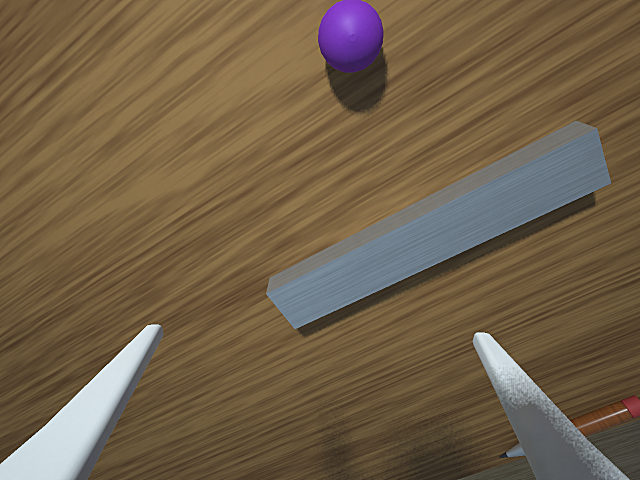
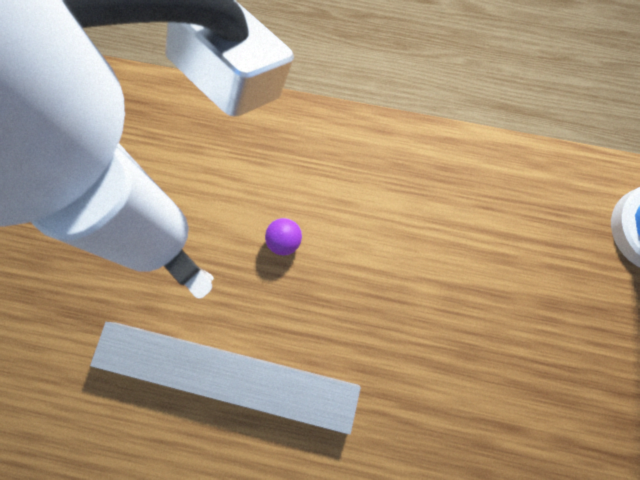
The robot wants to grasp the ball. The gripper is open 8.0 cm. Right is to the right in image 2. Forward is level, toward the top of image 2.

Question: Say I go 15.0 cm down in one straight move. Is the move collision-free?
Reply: Yes.
